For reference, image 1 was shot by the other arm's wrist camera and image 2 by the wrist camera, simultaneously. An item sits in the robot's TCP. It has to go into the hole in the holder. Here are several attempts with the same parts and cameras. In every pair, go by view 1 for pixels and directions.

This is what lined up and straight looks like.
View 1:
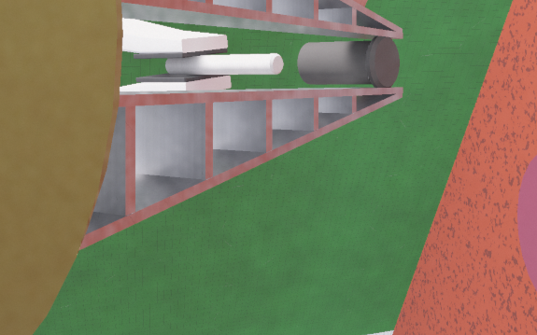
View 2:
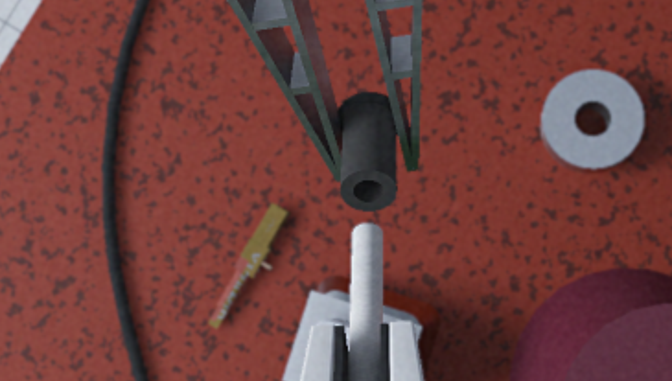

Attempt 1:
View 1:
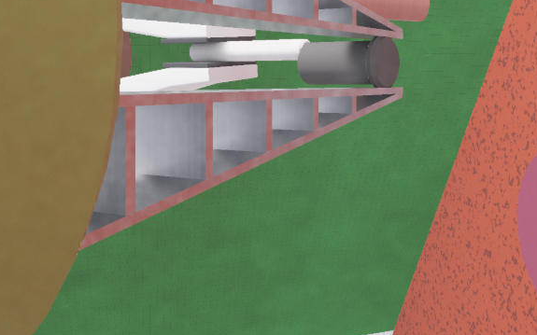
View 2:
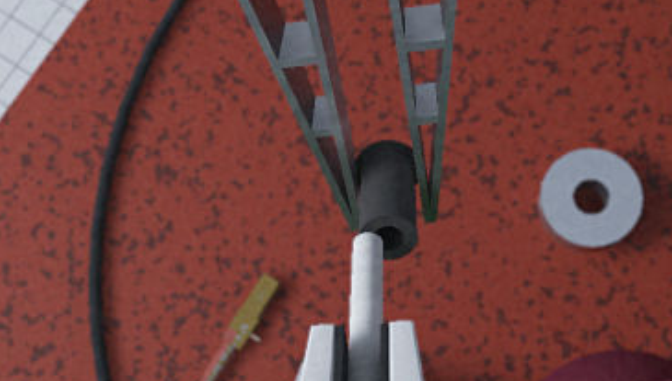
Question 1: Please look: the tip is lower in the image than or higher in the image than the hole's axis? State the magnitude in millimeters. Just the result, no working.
3.8 mm higher
